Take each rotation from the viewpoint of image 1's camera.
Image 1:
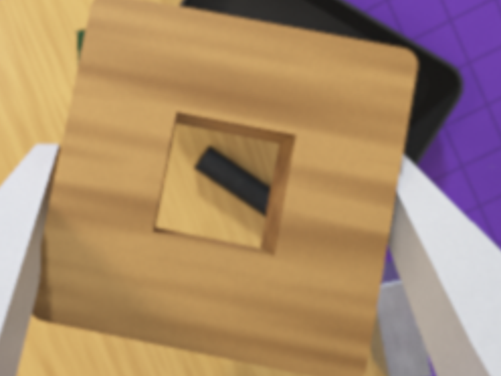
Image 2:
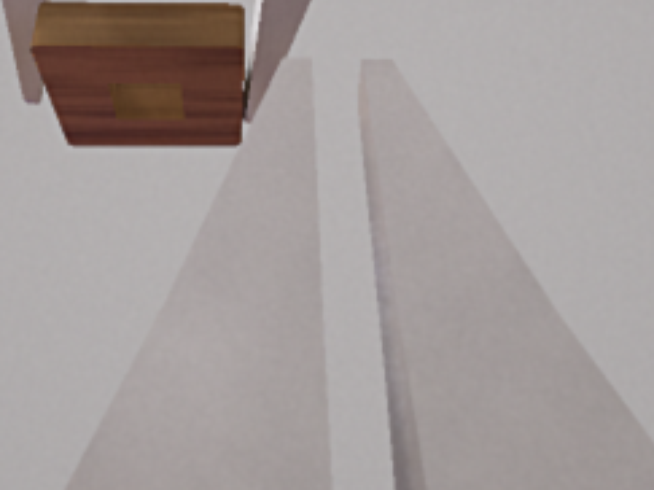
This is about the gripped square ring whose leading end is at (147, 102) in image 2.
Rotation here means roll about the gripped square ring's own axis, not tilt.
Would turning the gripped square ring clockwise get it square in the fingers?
No
